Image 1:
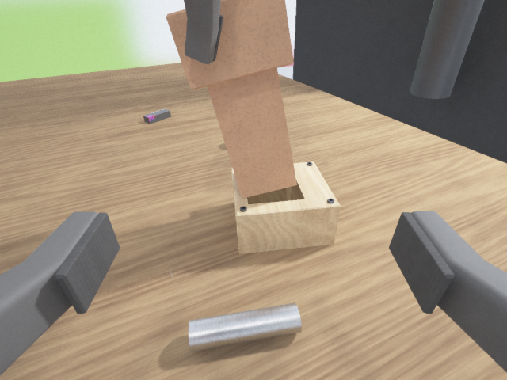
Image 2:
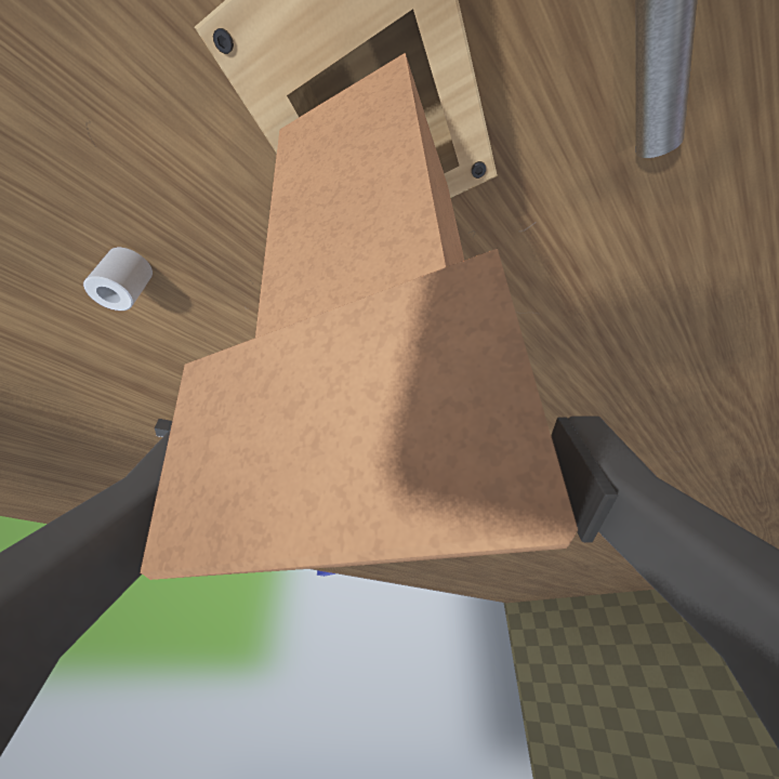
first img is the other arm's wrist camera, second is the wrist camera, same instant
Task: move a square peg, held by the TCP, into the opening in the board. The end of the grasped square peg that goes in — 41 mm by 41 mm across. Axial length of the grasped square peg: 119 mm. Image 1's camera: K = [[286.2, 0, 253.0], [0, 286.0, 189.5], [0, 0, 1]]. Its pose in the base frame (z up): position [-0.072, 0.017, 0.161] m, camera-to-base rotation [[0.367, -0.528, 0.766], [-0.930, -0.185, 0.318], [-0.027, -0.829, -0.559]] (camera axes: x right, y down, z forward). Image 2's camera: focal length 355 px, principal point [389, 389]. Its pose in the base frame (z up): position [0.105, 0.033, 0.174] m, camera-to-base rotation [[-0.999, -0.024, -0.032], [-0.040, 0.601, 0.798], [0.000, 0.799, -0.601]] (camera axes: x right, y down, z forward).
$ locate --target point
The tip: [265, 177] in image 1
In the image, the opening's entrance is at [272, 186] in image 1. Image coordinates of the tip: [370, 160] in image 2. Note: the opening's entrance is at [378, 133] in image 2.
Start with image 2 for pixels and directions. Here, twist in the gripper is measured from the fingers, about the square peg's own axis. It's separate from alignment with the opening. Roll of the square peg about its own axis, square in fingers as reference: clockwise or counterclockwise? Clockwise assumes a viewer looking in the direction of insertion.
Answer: Counterclockwise
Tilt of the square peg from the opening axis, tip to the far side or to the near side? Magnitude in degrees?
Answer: 10° to the near side
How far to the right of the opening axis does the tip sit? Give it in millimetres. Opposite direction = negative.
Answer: -2.0
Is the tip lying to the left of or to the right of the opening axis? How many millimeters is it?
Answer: 2.0 mm left
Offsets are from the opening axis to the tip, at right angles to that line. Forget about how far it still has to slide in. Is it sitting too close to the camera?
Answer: No
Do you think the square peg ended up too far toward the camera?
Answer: No
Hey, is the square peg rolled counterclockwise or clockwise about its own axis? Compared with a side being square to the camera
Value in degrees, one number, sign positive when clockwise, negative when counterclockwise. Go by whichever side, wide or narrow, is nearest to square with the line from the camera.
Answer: -22
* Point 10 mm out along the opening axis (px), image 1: [272, 175]
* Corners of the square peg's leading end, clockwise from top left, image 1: [239, 170], [286, 159], [297, 185], [242, 198]
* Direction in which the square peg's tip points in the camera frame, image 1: [0.22, 0.80, 0.55]
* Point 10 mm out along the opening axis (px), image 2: [378, 144]
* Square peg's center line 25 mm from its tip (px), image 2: [374, 211]
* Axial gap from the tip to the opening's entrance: 5.5 mm
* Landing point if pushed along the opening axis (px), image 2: [371, 153]
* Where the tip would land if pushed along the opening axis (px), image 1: [265, 183]
